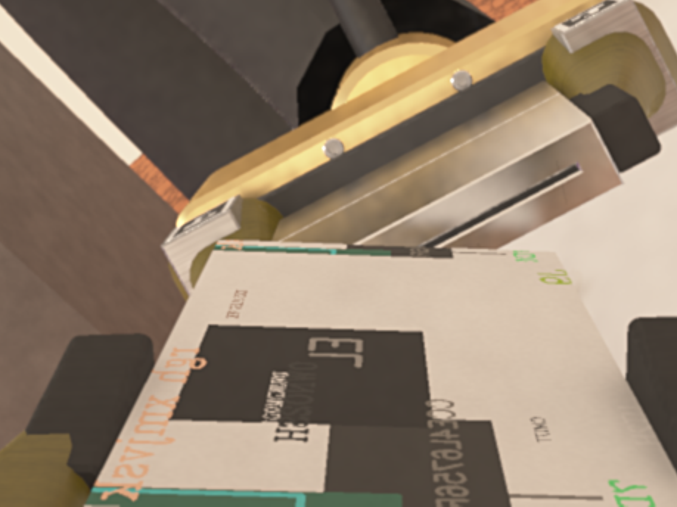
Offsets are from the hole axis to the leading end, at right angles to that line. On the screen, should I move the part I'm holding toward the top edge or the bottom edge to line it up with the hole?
bottom
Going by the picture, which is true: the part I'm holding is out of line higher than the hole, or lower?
higher
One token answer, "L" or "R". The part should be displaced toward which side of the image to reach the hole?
R
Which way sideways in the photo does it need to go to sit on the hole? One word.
right
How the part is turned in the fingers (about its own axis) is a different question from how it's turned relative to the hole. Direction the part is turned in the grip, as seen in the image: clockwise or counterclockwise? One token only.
clockwise
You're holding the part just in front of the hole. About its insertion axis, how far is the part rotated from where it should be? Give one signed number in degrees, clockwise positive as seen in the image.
+31°
